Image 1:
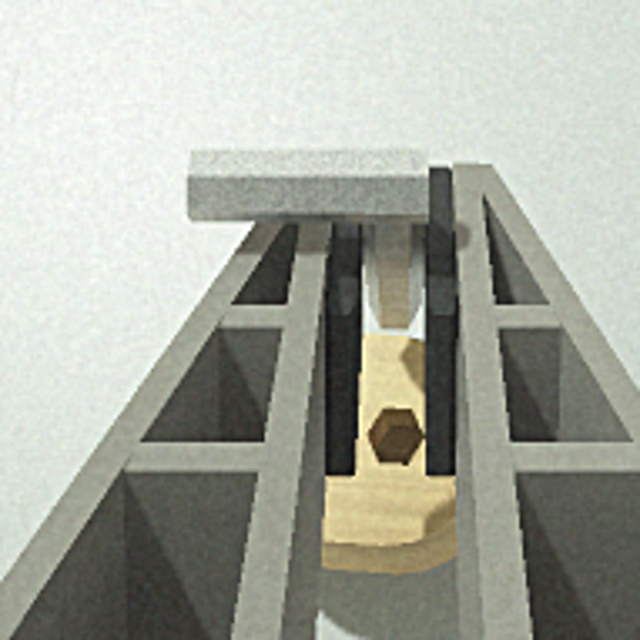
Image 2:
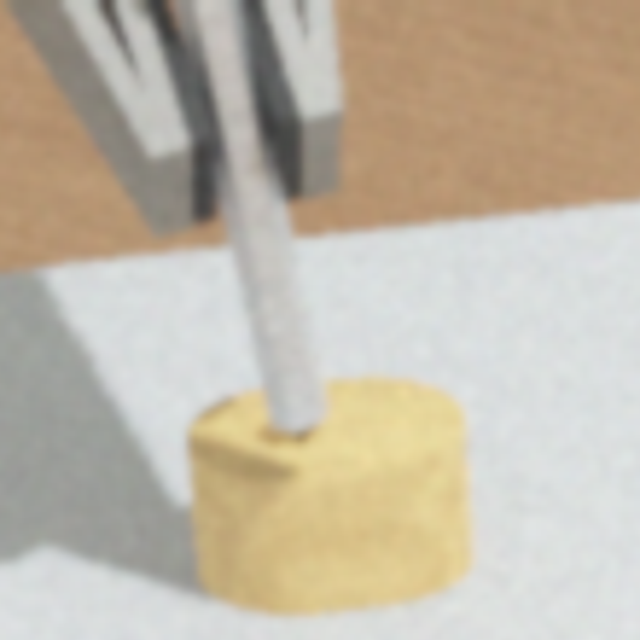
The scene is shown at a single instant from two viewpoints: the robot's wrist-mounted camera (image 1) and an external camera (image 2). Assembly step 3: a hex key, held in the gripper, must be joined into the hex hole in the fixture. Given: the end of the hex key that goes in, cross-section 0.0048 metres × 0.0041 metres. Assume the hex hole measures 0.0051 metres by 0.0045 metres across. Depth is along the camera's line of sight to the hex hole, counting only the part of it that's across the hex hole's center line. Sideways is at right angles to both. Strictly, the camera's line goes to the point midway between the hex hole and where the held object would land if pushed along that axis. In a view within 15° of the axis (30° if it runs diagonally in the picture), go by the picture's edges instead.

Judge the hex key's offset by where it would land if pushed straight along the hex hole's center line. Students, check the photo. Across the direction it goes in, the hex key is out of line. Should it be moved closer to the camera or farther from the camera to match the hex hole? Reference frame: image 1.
Closer
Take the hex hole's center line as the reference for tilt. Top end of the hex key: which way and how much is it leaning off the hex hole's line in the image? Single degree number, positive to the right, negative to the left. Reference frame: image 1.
3°
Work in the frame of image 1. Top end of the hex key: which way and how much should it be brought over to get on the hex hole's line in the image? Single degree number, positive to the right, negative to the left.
-3°
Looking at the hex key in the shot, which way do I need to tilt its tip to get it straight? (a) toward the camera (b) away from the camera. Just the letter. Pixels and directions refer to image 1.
a
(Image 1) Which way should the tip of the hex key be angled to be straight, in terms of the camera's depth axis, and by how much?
Toward the camera, 9°
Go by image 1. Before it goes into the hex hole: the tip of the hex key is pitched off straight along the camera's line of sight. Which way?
Away from the lens
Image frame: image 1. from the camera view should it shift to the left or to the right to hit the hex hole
to the left
